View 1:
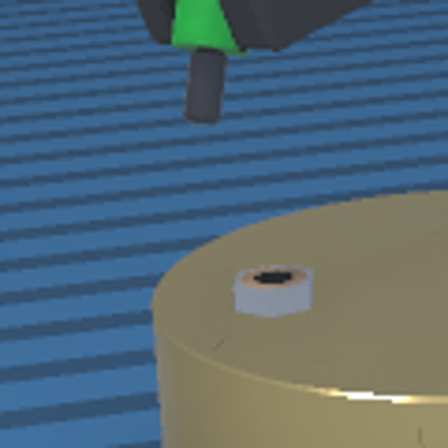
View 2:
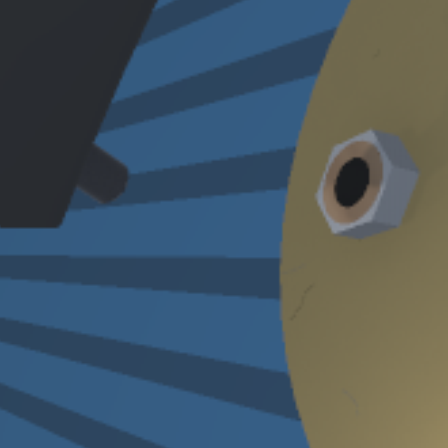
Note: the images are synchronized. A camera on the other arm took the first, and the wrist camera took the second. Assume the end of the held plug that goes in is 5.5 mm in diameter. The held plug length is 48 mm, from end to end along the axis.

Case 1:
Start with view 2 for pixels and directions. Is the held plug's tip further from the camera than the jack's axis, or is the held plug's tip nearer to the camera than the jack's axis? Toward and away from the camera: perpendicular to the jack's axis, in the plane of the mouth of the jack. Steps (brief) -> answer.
View 2: tip at (116, 186), jack at (352, 182)
View 1: tip at (200, 124), jack at (273, 277)
Let g be the gap along the axis, d the offset away from view 2's camera, and s the offset downward in view 2
s ≈ 6.4 mm
In view 2 it looks 26.2 mm out along the axis: 0.78 g + 0.62 d - 0.02 s = 26.2
In view 1 it looks -9.2 mm across the axis (right is positive): -1.0 d = -9.2
Solving: g = 26.4 mm, d = 9.2 mm
Final answer: Further
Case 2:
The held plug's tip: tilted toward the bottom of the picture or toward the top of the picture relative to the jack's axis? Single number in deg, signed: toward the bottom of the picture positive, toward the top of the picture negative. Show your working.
Tip at (116, 186)
10 mm back along its center line: (58, 147)
If it were straight, that would be at (42, 171)
The difference has a component of 27.0 px toward the top of the picture
At about 8.58 px/mm, that's 27.0 / 8.58 = 3.1 mm
Its back end leans asin(3.1 / 10) = 18° that way, so its tip points toward the bottom of the picture
Final answer: +18
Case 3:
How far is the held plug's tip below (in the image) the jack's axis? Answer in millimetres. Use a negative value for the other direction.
+6.4
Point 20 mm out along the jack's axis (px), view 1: (265, 151)
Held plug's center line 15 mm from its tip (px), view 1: (213, 22)
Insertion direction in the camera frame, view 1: [0.05, 0.96, 0.28]
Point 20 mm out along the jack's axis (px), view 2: (212, 150)
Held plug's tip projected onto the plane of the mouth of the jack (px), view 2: (293, 222)
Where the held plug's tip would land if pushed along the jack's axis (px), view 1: (213, 295)
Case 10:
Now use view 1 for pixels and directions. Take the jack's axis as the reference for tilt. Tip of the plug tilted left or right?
Left
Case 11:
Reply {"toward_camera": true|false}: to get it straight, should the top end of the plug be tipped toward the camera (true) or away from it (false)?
{"toward_camera": true}
